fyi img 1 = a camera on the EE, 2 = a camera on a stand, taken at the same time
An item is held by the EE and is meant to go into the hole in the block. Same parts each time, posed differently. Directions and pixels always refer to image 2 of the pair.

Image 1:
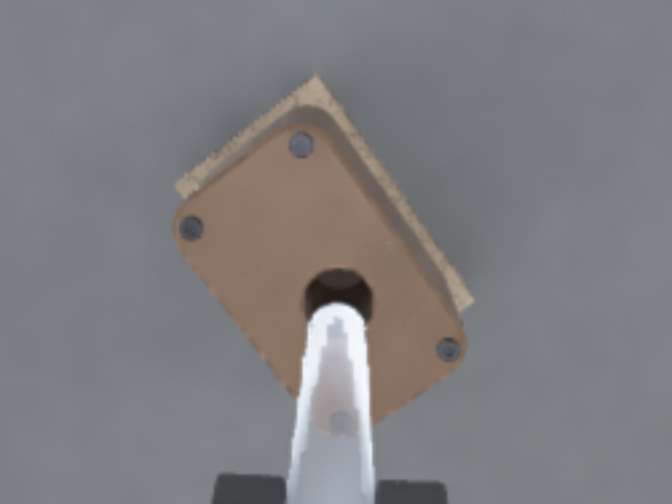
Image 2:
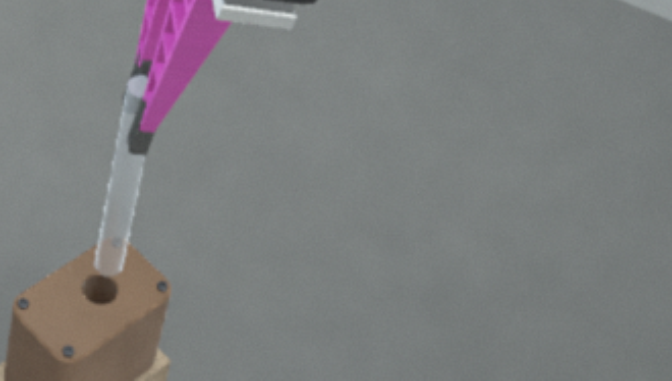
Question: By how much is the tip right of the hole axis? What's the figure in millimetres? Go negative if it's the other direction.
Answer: 1.7
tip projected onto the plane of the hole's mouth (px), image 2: [104, 289]

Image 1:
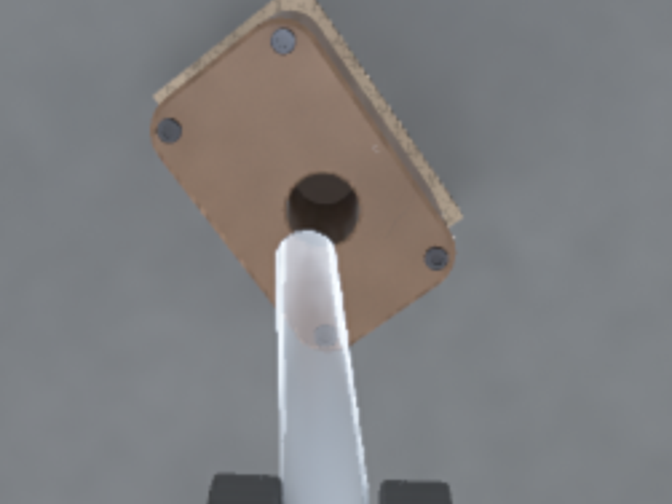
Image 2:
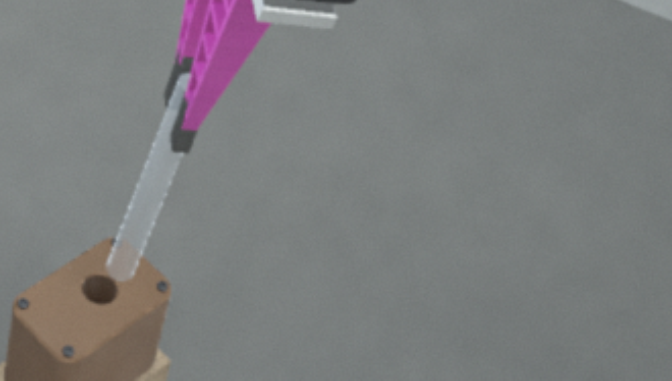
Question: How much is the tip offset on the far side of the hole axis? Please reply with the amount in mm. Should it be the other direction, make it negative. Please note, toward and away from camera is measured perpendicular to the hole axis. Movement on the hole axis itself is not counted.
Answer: -1.5
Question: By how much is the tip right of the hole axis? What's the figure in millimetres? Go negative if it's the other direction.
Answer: 6.6
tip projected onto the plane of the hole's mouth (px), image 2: [114, 294]
